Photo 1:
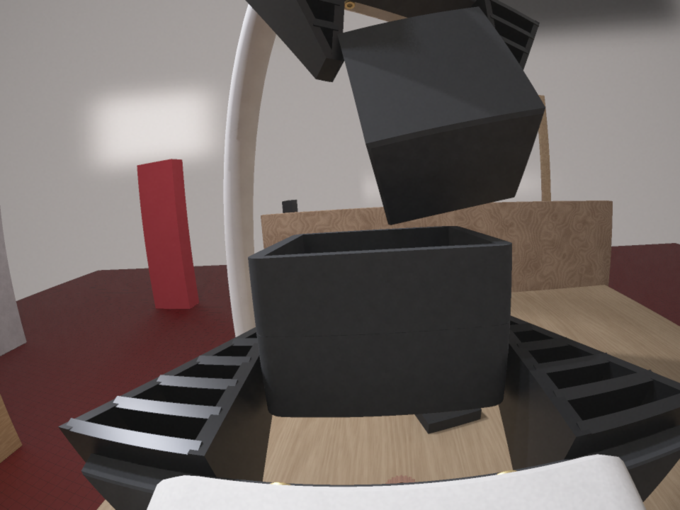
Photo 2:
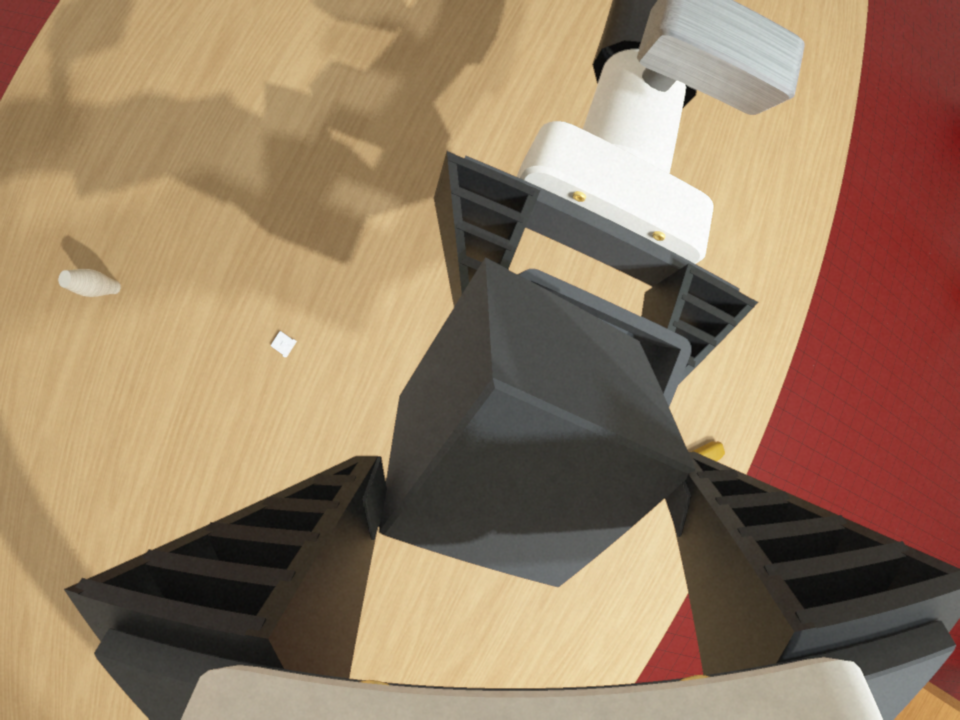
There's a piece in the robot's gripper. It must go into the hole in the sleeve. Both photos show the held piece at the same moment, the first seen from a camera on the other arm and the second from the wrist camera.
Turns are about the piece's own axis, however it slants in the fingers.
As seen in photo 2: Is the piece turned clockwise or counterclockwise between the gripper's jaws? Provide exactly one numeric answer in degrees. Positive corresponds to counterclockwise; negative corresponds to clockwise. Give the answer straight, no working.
-33
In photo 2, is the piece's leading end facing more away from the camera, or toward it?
away
